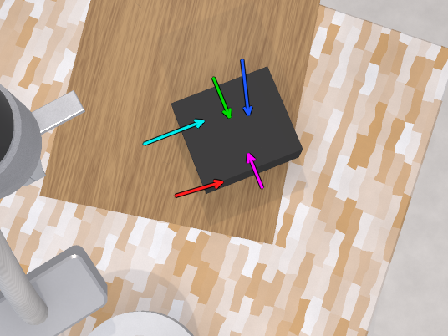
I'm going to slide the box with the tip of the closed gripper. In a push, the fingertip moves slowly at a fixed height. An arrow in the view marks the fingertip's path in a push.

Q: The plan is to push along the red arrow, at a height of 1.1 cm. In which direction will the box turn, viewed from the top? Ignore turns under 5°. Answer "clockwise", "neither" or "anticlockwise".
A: anticlockwise
